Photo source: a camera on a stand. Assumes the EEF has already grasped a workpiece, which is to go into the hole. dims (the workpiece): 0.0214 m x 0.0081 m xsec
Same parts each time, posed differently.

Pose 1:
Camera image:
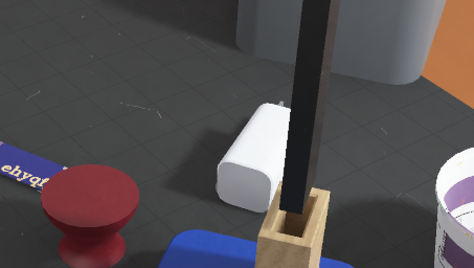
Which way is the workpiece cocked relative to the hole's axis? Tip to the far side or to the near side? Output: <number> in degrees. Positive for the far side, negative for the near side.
0
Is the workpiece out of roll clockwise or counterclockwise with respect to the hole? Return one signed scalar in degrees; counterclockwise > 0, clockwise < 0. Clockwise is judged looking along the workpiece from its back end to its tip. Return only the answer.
0
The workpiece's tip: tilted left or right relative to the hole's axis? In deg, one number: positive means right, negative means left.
0

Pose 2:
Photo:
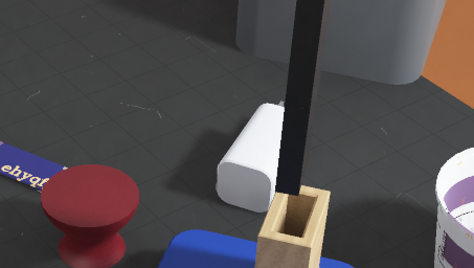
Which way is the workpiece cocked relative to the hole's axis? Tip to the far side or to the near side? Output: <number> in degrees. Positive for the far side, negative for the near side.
0
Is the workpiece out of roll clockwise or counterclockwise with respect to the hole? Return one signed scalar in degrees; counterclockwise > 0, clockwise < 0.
3
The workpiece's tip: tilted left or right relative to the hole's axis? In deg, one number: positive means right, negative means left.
0

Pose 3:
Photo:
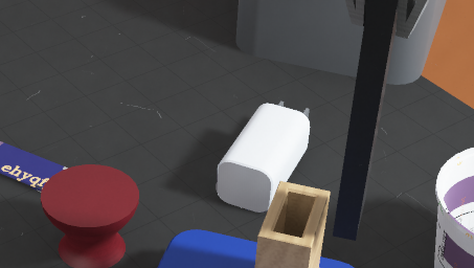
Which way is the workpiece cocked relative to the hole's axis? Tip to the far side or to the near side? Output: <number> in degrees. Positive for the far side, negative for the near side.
6
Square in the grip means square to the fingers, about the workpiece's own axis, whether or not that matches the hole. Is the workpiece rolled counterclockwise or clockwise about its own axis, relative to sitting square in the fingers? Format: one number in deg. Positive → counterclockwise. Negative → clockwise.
13
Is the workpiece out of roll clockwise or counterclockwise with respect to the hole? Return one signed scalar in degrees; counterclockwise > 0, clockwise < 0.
2
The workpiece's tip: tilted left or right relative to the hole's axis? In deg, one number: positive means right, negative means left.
0

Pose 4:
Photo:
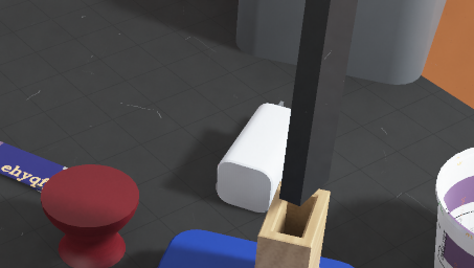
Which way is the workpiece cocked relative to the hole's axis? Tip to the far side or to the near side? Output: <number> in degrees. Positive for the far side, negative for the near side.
-7
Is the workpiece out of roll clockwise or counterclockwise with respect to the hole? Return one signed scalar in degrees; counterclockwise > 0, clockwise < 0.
-16
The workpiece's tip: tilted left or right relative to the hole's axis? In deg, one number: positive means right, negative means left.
-1

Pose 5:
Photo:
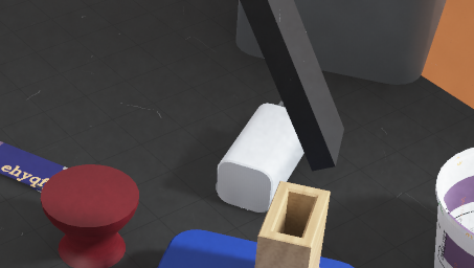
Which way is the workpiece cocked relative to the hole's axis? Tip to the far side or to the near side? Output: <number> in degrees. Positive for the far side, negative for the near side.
-2
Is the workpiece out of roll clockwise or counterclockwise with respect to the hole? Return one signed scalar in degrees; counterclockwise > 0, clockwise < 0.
4
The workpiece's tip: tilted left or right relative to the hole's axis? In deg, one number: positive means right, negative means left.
25

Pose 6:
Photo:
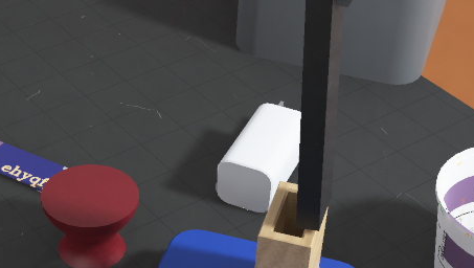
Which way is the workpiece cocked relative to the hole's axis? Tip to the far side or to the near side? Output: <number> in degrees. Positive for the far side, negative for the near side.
-4
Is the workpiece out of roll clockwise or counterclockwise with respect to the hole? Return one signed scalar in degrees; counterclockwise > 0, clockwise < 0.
0
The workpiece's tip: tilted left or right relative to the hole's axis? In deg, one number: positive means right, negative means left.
4
